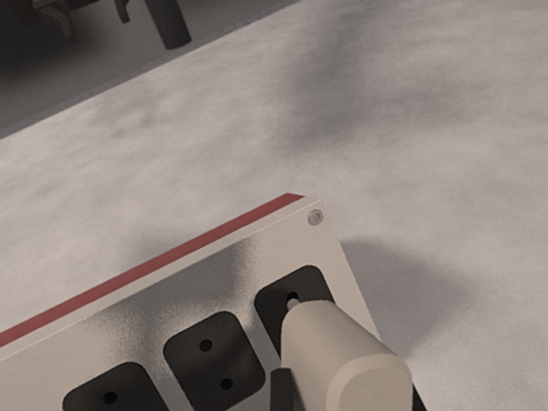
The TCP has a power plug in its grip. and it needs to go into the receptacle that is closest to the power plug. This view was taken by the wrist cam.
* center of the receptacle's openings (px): [301, 317]
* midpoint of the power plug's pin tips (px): [292, 332]
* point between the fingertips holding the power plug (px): [336, 375]
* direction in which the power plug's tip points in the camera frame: [-0.26, -0.07, 0.96]
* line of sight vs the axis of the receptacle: 29 deg
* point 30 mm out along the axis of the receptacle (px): [329, 354]
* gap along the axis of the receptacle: 25.7 mm
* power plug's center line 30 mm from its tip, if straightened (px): [326, 388]
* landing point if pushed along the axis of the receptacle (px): [275, 303]
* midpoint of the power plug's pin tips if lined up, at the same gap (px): [324, 347]
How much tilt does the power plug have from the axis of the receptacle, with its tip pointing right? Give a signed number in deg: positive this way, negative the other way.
-2
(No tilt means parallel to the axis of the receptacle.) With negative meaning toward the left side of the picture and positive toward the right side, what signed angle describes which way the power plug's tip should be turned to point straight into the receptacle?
+2°
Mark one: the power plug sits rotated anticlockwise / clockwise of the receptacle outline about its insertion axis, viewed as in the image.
clockwise
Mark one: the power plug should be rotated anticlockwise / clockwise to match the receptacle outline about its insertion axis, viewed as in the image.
anticlockwise
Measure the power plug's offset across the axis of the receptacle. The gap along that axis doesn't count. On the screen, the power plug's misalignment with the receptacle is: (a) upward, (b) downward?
(a) upward
